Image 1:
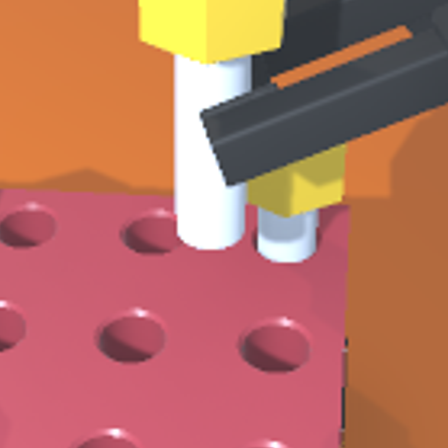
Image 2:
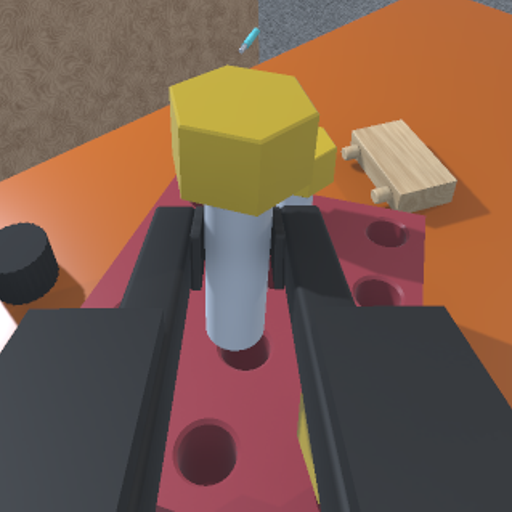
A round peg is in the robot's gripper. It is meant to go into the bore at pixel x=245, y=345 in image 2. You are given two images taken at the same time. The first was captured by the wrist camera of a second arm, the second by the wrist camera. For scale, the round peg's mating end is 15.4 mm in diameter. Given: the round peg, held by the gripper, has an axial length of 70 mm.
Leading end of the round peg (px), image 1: (210, 230)
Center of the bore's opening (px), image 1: (132, 335)
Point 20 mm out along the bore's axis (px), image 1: (126, 276)
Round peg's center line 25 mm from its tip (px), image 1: (212, 139)
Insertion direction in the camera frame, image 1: [0.06, 0.70, 0.71]
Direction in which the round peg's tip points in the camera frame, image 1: [0.03, 0.72, 0.69]
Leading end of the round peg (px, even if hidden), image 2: (235, 327)
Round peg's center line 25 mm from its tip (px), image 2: (237, 260)
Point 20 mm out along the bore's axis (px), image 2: (245, 303)
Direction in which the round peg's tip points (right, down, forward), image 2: [-0.03, 0.84, 0.54]
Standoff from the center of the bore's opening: 33 mm
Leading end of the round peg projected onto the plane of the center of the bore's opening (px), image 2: (235, 402)
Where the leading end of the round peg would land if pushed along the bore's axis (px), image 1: (212, 332)
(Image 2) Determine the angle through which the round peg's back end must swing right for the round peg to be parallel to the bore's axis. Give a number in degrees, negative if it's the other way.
-1
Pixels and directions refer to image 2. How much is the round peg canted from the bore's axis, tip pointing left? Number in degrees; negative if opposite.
1
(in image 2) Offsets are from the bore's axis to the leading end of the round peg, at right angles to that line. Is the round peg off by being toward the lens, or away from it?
Toward the lens, 20 mm.
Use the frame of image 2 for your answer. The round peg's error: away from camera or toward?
Toward the camera.
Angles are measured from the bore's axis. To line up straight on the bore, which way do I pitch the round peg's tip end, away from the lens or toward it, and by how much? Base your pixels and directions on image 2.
Toward the lens, 2°
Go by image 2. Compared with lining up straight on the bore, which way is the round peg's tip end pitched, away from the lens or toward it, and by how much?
Away from the lens, 2°
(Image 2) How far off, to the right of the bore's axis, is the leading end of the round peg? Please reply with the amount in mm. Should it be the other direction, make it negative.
-3
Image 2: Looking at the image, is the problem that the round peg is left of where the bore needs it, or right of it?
It's left of it.
